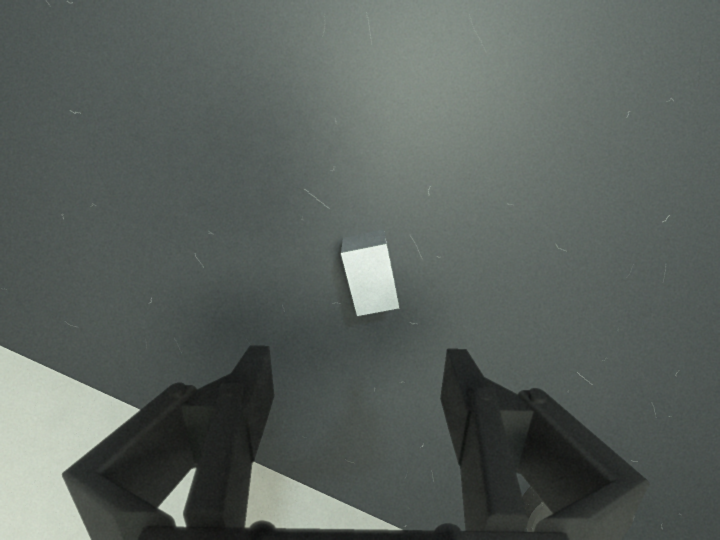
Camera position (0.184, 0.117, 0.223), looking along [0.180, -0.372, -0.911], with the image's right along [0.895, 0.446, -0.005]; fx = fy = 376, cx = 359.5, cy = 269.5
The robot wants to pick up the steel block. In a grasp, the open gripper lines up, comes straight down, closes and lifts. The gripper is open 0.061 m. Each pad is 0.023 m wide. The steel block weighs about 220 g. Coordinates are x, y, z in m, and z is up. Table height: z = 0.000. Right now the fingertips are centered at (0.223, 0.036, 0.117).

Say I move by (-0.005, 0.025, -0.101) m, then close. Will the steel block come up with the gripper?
No
